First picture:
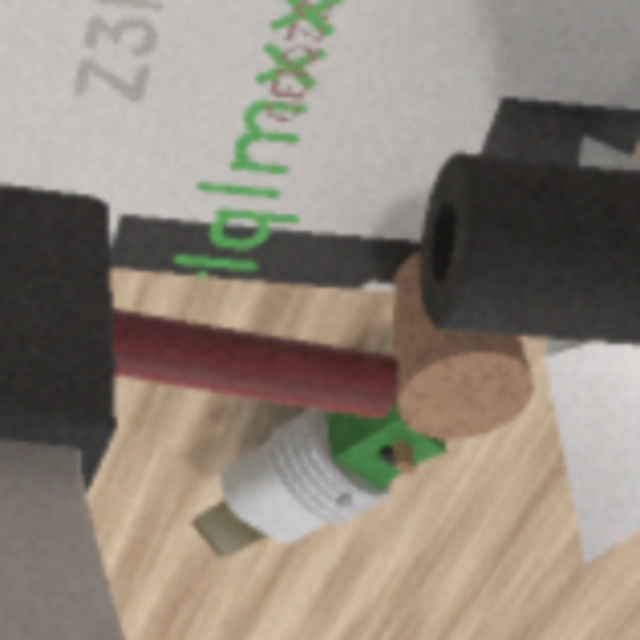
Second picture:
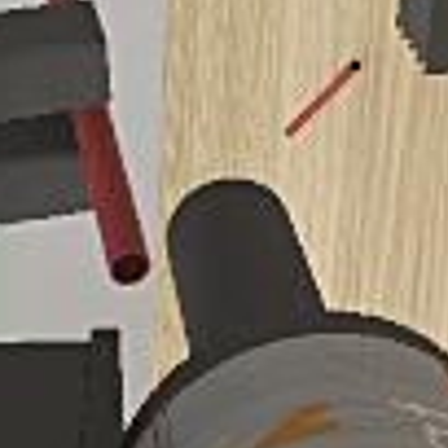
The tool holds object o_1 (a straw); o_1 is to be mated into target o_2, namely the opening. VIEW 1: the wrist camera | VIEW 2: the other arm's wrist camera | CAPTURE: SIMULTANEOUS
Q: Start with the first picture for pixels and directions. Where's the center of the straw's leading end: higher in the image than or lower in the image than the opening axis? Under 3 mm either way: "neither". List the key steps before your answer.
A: Tip at [384, 385], opening at [443, 240]
Gap along the axis ≈ 3.6 mm
Pushed straight in, it lands at [435, 390]
Its miss has a component of 150.5 px toward the bottom of the picture
Scale that way ≈ 14.32 px/mm
Offset = 150.5 / 14.32 = 10.5 mm
So: Lower
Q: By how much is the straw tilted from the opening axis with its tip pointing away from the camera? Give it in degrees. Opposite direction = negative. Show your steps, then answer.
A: If it were straight, the straw would be seen about 76° from end-on
It's seen about 65° from end-on
Its back end leans 76 - 65 = 11° nearer to the camera, so its tip points further from the camera
So: 11
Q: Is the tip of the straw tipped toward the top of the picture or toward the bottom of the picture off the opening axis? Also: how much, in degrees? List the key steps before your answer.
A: Tip at [384, 385]
10 mm back along its center line: [250, 365]
If it were straight, that would be at [241, 372]
The difference has a component of 8.9 px toward the top of the picture
At about 14.78 px/mm, that's 8.9 / 14.78 = 0.6 mm
Its back end leans asin(0.6 / 10) = 3° that way, so its tip points toward the bottom of the picture
So: Down, 3°
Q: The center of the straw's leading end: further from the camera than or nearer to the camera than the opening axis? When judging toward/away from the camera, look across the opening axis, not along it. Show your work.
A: The first picture: tip at [384, 385], opening at [443, 240]
The second picture: tip at [130, 268], opening at [227, 233]
Let g be the gap along the axis, d the offset away from the first picture's camera, and s the offset downward in the first picture
s ≈ 10.5 mm
In the first picture it looks 2.7 mm out along the axis: 0.96 g + 0.27 d - 0.01 s = 2.7
In the second picture it looks -0.3 mm out along the axis: 0.52 g - 0.76 d - 0.38 s = -0.3
Solving: g = 3.6 mm, d = -2.4 mm
So: Nearer
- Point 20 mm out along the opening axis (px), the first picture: [162, 208]
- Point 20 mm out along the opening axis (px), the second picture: [199, 141]
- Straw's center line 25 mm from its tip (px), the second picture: [93, 121]
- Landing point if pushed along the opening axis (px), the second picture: [133, 288]
